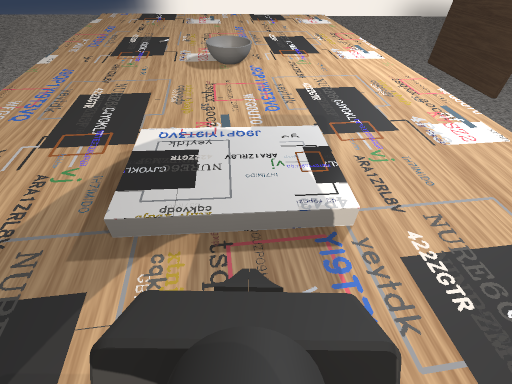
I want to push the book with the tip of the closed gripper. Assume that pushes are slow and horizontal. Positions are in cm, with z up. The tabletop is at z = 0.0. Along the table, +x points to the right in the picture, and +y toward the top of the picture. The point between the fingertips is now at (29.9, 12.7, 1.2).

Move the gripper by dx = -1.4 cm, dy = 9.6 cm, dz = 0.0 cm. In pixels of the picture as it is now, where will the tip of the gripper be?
(235, 177)

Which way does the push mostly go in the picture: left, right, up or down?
up

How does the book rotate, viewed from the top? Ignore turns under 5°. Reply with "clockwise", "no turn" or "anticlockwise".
no turn

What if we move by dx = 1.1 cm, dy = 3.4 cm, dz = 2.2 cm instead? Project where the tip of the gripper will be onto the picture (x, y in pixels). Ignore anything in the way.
(267, 212)

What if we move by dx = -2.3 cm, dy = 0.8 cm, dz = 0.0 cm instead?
(213, 265)
